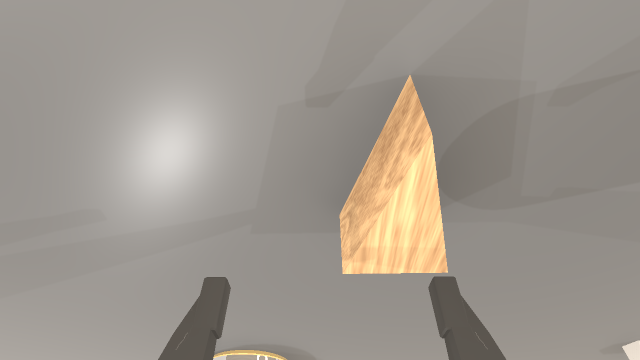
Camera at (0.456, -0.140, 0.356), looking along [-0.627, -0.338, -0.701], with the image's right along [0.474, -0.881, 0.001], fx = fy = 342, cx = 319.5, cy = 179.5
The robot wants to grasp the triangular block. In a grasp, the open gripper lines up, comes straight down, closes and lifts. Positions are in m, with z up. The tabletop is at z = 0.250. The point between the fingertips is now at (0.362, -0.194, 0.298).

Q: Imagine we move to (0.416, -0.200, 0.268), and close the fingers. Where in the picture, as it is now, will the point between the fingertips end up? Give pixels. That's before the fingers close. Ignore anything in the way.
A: (430, 123)

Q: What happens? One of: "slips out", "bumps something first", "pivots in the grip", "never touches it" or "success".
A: success
